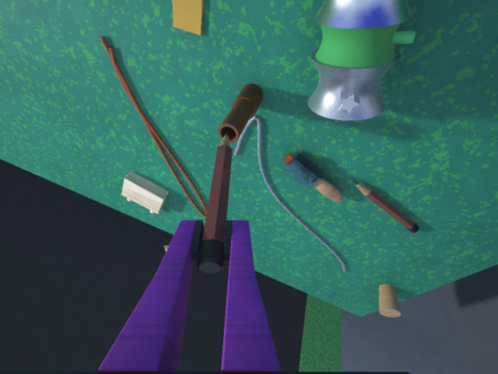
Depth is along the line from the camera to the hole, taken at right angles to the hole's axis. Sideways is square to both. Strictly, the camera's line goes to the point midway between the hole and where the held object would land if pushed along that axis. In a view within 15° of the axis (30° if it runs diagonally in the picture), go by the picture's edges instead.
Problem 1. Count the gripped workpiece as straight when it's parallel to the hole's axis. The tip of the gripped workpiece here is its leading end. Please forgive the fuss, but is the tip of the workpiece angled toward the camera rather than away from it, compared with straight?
No

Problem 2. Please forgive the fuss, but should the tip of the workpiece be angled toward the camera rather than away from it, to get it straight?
Yes

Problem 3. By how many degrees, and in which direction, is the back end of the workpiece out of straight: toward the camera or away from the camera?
10°, toward the camera

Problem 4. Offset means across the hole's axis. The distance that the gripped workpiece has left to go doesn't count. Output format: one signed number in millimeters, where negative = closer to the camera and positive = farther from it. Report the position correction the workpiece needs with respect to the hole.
11

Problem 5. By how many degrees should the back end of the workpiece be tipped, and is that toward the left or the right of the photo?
12°, toward the left.

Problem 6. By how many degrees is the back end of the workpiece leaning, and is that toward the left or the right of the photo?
12°, toward the right.

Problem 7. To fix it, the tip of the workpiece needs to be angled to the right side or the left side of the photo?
It needs to be angled to the right side.
